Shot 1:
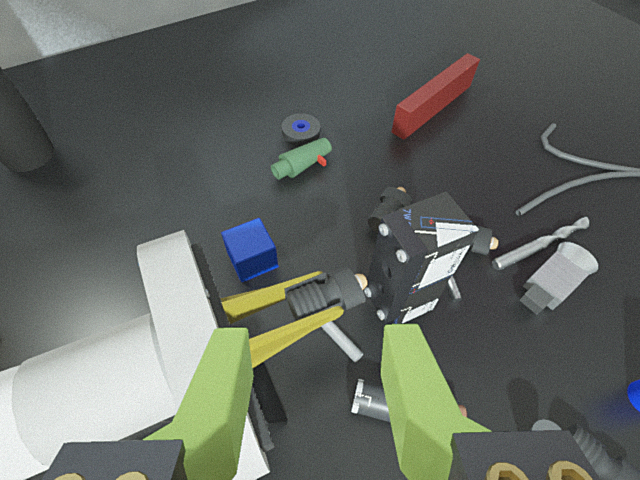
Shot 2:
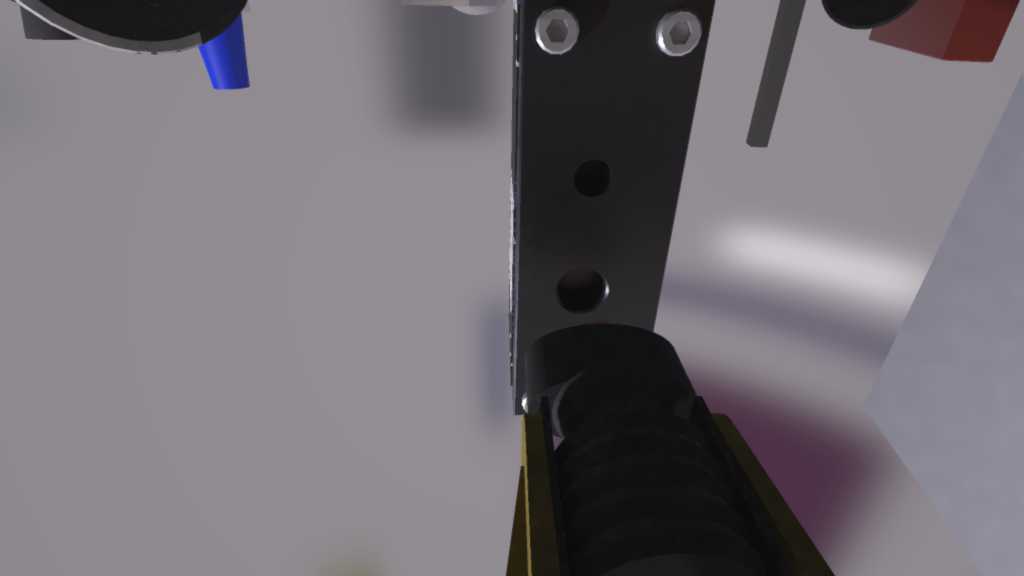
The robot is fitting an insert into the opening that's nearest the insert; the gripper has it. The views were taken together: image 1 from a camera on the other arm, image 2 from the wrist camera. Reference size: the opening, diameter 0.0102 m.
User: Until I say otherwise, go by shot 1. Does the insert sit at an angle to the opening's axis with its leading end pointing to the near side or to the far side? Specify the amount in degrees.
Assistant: far side, 1°

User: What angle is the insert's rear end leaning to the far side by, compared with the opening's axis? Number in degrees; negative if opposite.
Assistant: -1

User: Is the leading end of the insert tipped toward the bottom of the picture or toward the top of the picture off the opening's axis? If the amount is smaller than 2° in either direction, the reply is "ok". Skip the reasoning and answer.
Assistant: ok

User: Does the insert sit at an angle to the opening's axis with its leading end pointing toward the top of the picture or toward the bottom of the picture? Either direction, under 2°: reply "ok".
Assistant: ok
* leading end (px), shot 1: (364, 279)
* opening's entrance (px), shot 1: (386, 270)
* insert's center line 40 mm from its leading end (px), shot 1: (305, 304)
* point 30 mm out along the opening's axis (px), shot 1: (344, 288)
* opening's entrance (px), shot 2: (582, 291)
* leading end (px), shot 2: (594, 335)
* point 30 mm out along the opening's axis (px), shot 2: (608, 386)
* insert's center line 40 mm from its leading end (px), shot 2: (648, 540)
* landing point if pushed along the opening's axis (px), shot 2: (582, 291)
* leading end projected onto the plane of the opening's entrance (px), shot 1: (386, 270)
